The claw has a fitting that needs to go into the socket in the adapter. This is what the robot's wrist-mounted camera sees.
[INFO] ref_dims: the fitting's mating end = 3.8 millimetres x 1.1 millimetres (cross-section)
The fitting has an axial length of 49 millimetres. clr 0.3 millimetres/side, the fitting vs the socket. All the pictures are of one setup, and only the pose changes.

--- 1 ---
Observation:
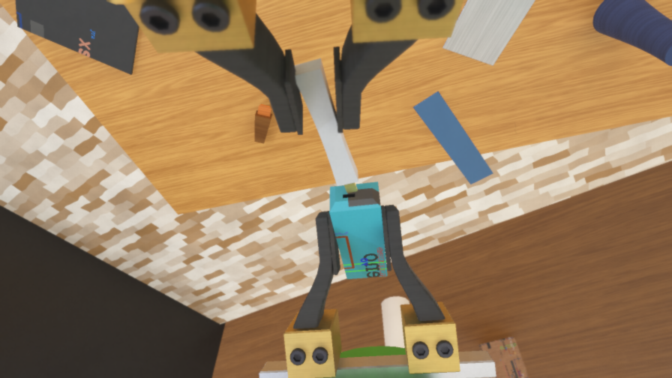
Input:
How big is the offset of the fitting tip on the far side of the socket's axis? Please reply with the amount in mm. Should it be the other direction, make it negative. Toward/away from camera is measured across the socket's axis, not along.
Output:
+1.0

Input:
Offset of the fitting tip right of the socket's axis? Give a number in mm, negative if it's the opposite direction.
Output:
+1.5

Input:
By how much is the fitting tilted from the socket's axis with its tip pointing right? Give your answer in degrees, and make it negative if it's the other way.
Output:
+6.9

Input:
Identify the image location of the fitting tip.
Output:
[352, 191]

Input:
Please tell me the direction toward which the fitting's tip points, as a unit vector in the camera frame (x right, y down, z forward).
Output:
[0.27, 0.66, 0.70]

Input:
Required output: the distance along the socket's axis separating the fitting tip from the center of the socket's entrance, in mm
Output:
1.0

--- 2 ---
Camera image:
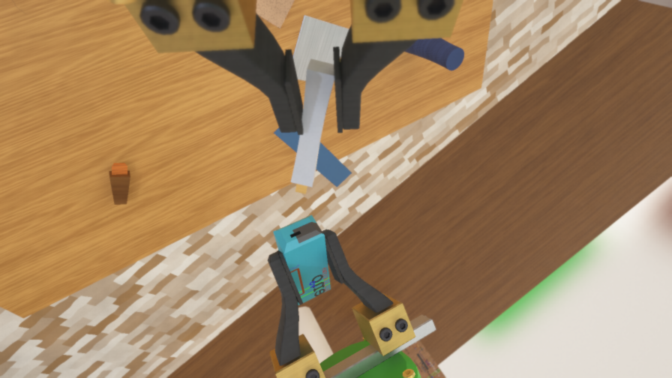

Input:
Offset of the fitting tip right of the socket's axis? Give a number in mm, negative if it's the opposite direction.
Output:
+5.0

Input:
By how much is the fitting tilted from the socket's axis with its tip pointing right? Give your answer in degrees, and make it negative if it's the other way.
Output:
-12.9

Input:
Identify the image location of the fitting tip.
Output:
[300, 191]

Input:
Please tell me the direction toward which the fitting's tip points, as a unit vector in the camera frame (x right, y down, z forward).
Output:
[-0.19, 0.66, 0.72]

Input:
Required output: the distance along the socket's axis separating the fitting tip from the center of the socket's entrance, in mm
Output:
25.7

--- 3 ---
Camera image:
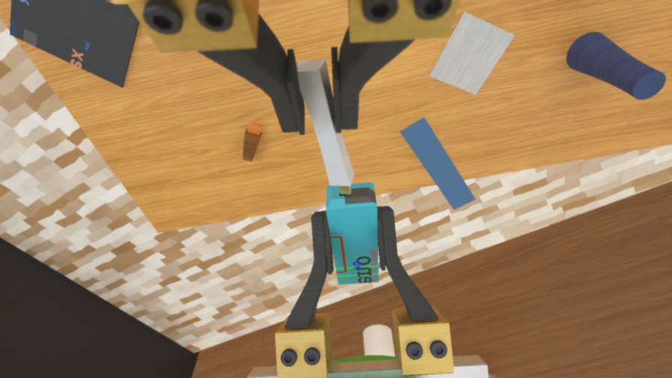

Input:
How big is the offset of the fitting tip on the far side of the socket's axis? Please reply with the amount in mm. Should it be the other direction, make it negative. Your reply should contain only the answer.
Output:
-1.5

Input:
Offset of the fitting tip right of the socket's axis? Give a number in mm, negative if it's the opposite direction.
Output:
+0.2

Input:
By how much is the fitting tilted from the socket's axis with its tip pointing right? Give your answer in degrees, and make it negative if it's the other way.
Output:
+7.0

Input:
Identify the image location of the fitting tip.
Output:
[346, 193]

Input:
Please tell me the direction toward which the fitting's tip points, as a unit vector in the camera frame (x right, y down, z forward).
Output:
[0.21, 0.69, 0.70]

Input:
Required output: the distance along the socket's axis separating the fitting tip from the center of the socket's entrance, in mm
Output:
1.7

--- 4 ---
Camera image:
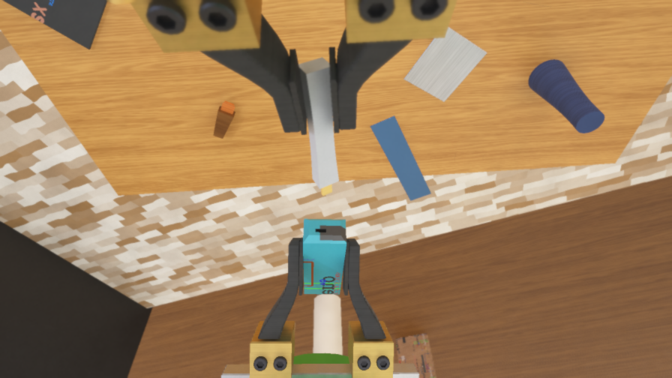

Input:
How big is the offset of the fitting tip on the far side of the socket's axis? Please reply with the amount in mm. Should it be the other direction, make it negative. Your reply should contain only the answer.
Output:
-2.1

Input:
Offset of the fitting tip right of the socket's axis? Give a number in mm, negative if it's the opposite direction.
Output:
+1.7

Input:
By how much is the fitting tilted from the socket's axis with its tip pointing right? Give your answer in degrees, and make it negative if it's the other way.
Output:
+5.7

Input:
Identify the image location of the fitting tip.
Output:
[326, 193]

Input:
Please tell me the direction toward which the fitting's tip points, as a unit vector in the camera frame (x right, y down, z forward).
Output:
[0.05, 0.68, 0.73]

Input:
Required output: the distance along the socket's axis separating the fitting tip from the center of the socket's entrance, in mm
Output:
26.5

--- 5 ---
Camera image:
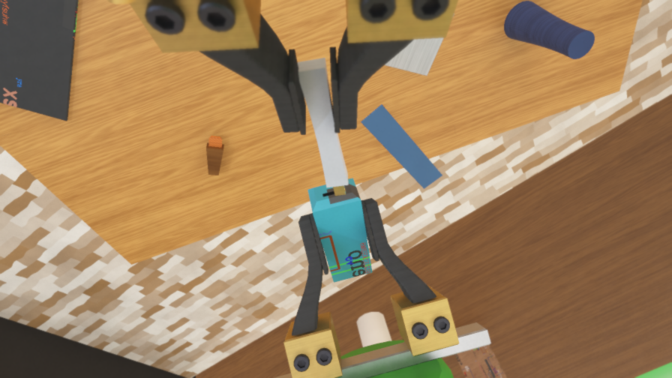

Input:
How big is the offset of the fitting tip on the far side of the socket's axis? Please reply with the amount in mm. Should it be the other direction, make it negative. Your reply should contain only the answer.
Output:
-3.7

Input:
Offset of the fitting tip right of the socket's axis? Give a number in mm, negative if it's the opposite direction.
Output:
+4.2

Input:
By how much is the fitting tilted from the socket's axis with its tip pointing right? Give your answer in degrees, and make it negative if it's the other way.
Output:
+0.6

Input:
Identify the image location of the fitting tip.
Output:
[340, 194]

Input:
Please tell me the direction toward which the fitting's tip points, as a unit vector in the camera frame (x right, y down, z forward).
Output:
[0.16, 0.69, 0.70]

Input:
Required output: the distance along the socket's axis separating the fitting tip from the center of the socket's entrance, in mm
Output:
2.2

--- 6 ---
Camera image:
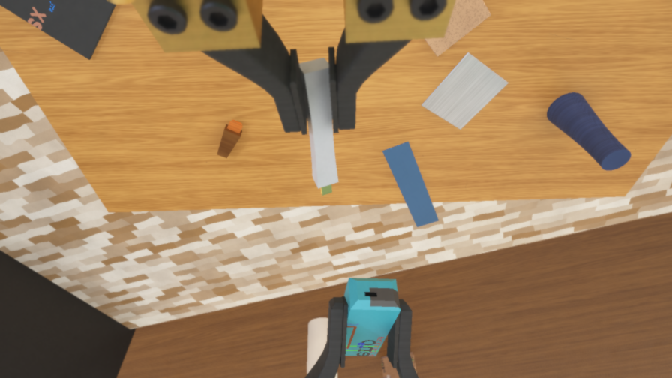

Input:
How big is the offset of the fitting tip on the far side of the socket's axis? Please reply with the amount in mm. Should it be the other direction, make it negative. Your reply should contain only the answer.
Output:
+21.4

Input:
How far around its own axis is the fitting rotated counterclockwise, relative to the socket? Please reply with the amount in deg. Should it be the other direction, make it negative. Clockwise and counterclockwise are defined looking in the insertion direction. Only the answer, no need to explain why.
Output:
+20.3

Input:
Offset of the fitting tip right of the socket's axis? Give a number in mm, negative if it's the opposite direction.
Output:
-23.5

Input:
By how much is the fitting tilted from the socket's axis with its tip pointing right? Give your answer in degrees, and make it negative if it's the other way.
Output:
+8.4

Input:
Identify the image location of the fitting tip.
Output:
[326, 193]

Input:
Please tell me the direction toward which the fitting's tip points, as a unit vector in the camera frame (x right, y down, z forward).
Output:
[0.05, 0.68, 0.73]

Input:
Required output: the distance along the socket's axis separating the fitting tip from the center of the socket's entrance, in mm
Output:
23.8

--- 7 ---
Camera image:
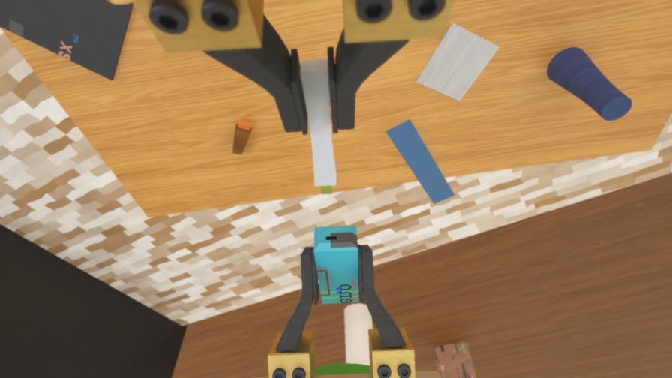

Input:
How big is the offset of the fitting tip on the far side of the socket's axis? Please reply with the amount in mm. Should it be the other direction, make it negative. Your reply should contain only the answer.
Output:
0.0

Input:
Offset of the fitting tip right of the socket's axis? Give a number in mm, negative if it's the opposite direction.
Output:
0.0

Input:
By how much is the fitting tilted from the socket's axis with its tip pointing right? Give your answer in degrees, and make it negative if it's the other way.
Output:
0.0

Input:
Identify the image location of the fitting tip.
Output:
[326, 193]

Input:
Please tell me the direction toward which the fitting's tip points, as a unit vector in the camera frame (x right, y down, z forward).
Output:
[0.05, 0.68, 0.73]

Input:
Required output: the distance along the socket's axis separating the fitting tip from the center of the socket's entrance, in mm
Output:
27.6

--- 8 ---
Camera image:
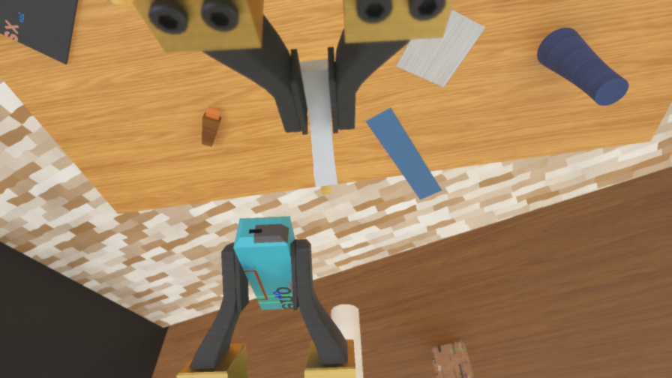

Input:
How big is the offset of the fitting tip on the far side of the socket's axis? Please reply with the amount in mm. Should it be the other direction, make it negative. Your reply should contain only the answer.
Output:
+8.0

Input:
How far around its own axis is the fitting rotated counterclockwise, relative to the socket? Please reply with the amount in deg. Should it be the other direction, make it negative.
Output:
+7.7

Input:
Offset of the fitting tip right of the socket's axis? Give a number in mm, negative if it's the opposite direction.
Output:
+26.7

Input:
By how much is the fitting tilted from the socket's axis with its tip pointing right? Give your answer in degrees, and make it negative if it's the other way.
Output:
0.0

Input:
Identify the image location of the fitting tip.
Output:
[326, 193]

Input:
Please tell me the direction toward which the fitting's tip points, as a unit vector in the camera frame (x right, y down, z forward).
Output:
[0.05, 0.68, 0.73]

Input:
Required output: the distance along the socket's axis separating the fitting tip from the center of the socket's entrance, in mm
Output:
2.3
